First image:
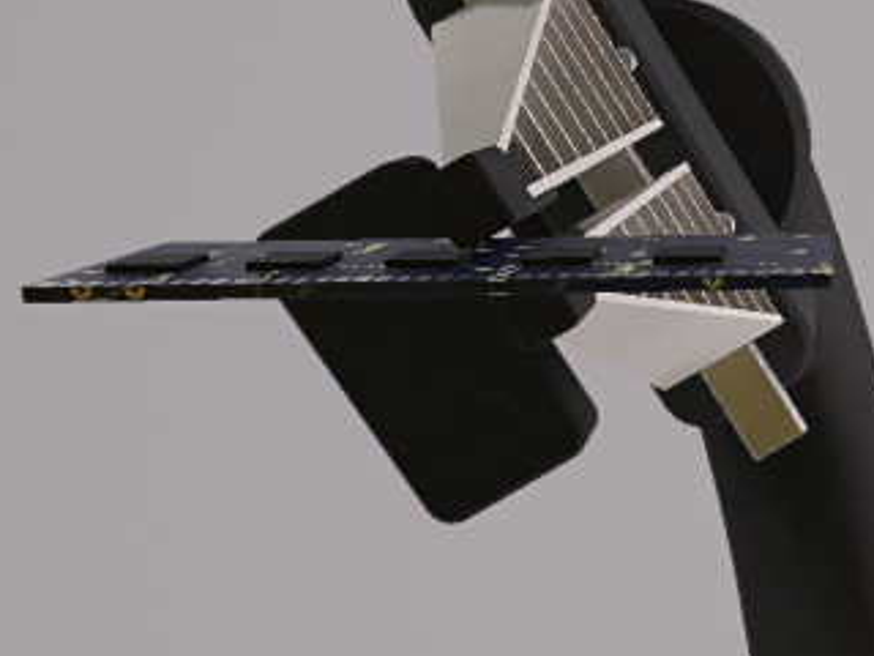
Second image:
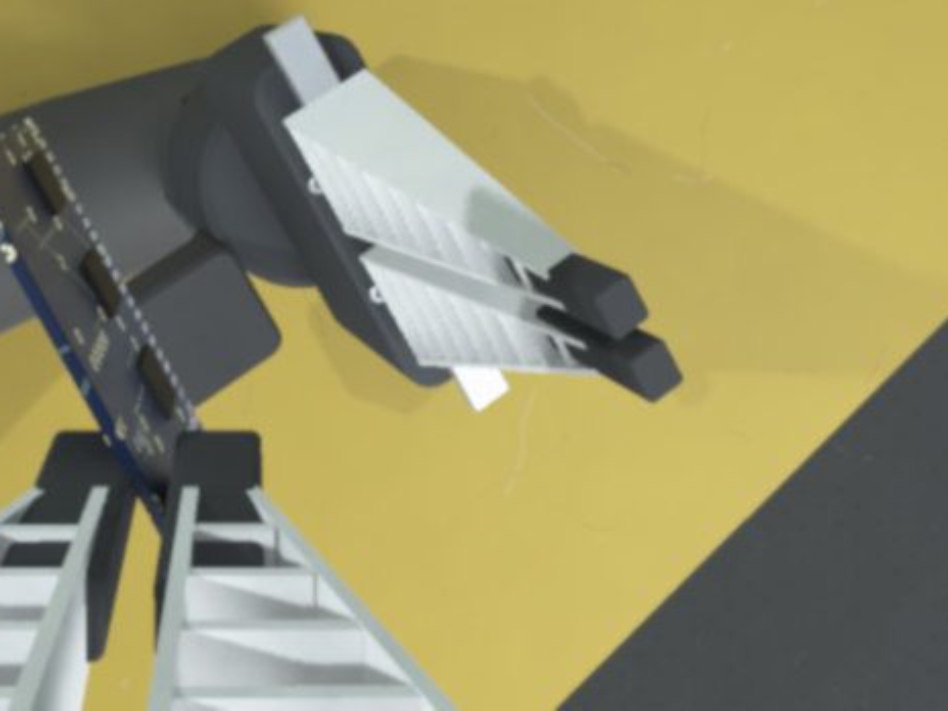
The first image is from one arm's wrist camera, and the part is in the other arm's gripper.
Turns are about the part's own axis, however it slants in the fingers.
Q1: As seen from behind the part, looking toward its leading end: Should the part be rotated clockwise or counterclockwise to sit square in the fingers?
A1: Clockwise
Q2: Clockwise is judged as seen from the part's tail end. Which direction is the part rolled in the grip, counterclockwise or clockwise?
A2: Counterclockwise
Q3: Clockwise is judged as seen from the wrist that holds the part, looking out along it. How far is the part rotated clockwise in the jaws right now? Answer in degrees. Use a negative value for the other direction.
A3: -29
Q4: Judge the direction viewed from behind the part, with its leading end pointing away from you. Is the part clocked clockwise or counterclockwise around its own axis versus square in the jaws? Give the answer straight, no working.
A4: Counterclockwise
